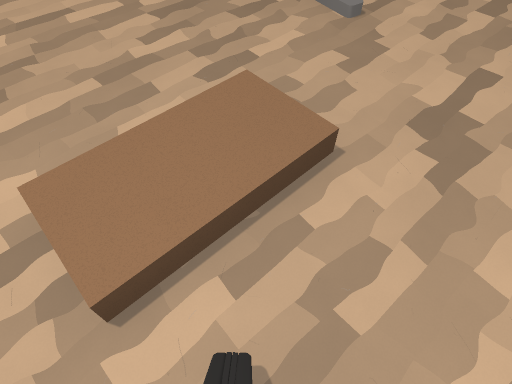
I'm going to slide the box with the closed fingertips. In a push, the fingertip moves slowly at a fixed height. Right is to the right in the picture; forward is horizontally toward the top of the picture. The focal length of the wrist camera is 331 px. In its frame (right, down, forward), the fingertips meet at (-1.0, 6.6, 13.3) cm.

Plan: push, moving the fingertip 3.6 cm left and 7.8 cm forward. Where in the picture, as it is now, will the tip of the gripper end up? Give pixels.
(173, 200)

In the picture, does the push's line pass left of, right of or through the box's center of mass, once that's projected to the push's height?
Left of it

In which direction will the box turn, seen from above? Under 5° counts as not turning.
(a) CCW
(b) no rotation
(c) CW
c

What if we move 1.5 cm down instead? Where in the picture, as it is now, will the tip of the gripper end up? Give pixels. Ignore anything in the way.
(234, 363)
